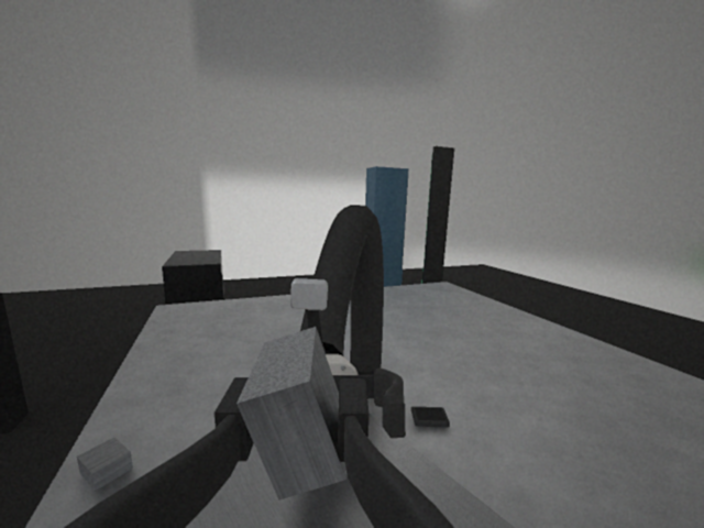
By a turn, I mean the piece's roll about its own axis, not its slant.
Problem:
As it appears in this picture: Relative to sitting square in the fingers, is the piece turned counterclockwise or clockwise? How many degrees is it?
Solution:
18° counterclockwise
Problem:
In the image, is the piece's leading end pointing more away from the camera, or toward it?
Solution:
away
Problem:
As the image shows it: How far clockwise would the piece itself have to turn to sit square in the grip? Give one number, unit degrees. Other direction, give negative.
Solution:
18
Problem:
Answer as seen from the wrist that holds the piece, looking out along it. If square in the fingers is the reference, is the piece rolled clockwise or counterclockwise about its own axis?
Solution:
counterclockwise
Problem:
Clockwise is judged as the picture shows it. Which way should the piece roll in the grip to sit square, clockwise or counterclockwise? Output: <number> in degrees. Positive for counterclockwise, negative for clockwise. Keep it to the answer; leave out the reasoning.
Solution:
-18
